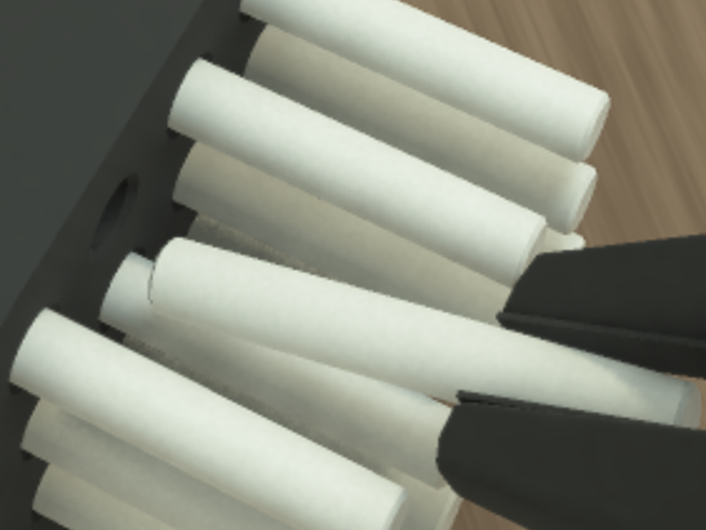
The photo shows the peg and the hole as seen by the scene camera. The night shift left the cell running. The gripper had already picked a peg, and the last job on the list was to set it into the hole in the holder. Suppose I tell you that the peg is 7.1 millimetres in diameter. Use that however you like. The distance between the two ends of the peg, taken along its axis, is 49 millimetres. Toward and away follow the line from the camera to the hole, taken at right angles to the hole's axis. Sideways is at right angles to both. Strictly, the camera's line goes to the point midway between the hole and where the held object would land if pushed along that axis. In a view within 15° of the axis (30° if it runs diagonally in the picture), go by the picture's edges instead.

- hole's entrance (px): (114,217)
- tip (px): (165,275)
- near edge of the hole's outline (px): (105,212)
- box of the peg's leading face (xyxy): [148, 241, 181, 308]
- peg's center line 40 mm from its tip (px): (581,395)
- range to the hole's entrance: 26.6 cm
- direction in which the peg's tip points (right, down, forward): [-0.88, -0.14, 0.45]
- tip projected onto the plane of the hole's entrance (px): (98,242)
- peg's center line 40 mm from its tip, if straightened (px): (572,475)
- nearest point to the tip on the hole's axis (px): (180,249)

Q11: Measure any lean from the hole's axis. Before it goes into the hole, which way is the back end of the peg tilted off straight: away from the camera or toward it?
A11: The back end is tilted 11° toward the camera.

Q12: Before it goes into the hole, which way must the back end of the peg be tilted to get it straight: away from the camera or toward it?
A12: The back end must be tilted 11° away from the camera.

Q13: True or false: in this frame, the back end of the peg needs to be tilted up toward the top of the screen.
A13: False

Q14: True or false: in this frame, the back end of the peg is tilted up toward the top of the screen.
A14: True

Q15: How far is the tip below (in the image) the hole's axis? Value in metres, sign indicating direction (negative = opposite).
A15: 0.003

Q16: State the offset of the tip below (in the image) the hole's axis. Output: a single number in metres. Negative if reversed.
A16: 0.003

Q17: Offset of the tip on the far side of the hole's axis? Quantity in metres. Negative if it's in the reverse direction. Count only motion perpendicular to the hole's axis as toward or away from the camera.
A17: -0.001
